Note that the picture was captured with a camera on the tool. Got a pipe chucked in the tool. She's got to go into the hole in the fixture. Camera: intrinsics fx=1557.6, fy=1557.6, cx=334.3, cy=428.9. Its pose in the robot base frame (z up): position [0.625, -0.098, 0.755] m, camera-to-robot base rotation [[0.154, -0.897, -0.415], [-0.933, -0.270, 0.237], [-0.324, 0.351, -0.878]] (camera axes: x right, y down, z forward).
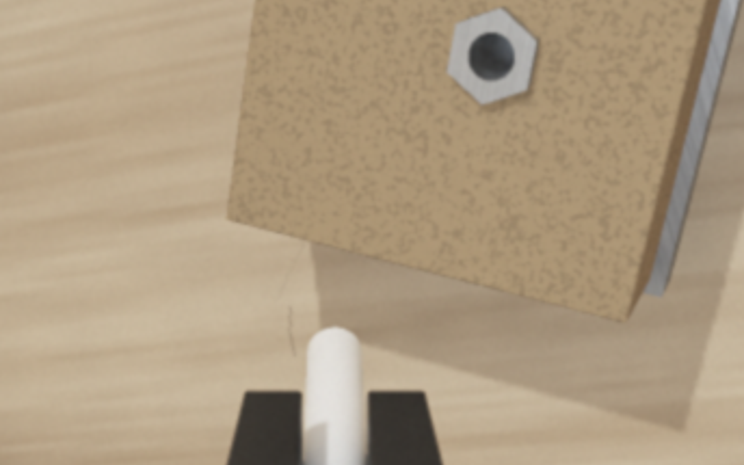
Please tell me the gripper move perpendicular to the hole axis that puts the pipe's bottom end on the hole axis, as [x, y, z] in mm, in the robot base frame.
[28.8, 1.9, 0.0]
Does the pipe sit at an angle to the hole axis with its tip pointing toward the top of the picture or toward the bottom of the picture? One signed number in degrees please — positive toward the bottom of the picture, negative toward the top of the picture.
-5
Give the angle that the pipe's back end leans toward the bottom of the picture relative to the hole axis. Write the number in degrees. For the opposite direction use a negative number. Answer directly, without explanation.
5
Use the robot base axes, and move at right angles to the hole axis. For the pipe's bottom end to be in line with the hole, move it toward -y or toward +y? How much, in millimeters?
1.9 mm +y
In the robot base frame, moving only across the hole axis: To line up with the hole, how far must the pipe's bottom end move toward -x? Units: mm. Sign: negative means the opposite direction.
-28.8
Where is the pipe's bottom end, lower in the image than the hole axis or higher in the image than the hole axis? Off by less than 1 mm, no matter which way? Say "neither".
lower
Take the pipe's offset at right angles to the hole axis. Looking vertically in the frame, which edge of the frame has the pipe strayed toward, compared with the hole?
The bottom edge
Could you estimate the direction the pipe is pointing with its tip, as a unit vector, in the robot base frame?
[0.03, 0.33, -0.94]
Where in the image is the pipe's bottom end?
[334, 353]
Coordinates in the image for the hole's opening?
[491, 56]
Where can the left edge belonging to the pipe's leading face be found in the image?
[307, 353]
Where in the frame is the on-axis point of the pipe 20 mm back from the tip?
[334, 420]
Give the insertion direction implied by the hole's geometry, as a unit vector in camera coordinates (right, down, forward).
[0.32, -0.35, 0.88]
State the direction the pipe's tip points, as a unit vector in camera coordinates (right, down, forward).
[0.00, -0.45, 0.89]
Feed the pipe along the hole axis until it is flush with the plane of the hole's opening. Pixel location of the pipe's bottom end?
[469, 225]
